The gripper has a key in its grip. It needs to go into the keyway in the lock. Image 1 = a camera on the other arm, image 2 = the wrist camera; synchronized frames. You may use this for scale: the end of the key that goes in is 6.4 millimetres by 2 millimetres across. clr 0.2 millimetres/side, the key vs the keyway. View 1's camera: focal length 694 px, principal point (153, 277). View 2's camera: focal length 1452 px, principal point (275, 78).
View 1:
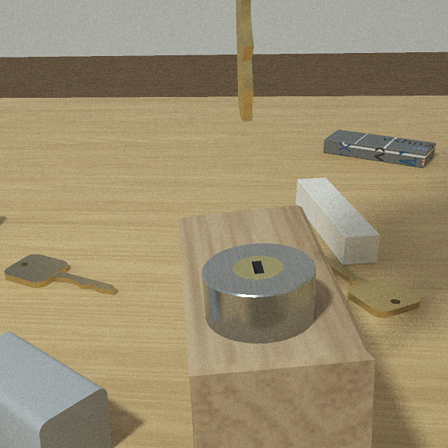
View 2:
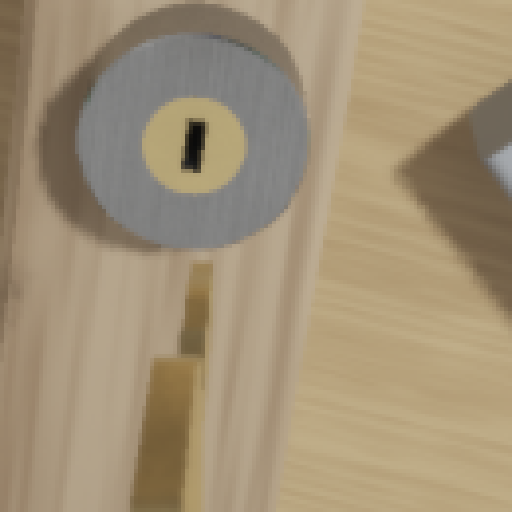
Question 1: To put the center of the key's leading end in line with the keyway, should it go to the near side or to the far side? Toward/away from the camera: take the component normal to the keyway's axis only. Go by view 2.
far side
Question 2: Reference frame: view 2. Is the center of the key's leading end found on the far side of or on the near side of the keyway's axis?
near side
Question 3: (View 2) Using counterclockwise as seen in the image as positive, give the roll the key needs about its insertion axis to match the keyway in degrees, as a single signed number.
-8.5
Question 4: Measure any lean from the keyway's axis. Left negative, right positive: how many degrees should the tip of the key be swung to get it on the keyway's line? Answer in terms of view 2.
-2.0°
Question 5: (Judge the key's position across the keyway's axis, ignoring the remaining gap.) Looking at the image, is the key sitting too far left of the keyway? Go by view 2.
No
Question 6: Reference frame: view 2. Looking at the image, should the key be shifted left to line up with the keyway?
Yes
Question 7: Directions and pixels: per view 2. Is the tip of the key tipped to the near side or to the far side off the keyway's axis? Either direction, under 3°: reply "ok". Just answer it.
ok
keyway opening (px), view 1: (257, 267)
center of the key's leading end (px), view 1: (246, 120)
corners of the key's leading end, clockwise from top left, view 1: (241, 119), (250, 118), (252, 120), (243, 121)
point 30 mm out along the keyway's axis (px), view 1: (252, 150)
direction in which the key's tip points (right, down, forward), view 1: [0.08, 0.89, 0.46]
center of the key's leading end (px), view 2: (202, 272)
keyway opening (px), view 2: (194, 146)
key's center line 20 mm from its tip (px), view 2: (190, 385)
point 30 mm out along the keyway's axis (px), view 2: (189, 257)
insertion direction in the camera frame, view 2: [-0.04, -0.33, 0.94]
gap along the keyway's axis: 37.8 mm
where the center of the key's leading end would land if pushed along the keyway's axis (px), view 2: (206, 128)
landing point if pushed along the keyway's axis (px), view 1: (254, 272)
